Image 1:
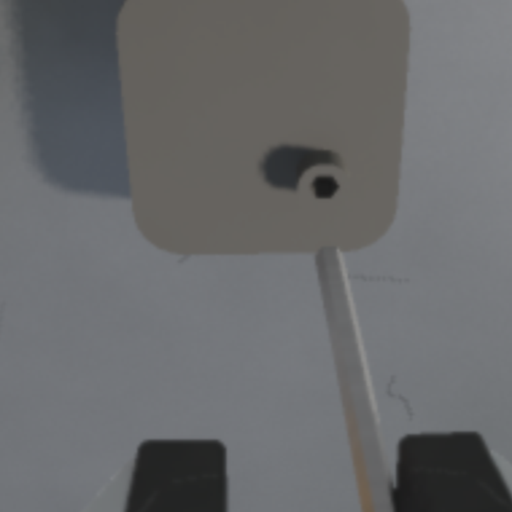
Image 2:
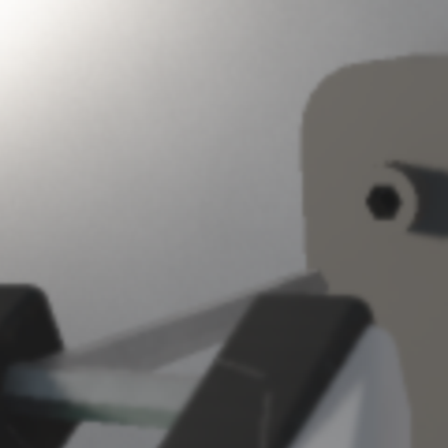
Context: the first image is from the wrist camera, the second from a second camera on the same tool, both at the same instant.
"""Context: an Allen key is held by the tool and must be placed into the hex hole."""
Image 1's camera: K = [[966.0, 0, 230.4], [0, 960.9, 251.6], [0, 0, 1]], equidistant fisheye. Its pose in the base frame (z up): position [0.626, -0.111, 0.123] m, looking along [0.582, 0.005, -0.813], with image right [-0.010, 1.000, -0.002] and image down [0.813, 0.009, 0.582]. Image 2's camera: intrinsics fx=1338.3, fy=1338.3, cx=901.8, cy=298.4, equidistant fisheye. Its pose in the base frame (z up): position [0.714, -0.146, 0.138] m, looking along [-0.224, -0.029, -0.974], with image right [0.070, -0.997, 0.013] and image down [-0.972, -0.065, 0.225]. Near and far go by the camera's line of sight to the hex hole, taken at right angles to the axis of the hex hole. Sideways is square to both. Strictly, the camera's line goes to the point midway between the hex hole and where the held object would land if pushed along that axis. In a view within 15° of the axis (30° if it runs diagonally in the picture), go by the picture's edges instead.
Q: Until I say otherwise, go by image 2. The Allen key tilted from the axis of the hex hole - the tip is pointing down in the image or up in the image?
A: down
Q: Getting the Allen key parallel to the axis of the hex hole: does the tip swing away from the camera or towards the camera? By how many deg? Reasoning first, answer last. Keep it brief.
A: If it were straight, the Allen key would be seen about 27° from end-on
It's seen about 29° from end-on
Its back end leans 29 - 27 = 2° away from the camera, so its tip points towards the camera
Answer: away, 2°
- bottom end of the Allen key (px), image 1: x=328, y=255
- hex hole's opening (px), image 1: x=324, y=187
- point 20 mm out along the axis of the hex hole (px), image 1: x=337, y=279
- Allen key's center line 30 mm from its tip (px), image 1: x=372, y=468
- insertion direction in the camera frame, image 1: [0.00, -0.58, 0.81]
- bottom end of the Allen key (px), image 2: x=313, y=286
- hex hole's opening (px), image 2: x=383, y=202
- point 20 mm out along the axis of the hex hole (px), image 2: x=299, y=240
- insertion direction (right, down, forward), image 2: [-0.01, -0.22, 0.97]
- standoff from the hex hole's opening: 20.4 mm
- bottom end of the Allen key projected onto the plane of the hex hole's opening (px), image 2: x=397, y=240
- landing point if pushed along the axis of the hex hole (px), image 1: x=315, y=162
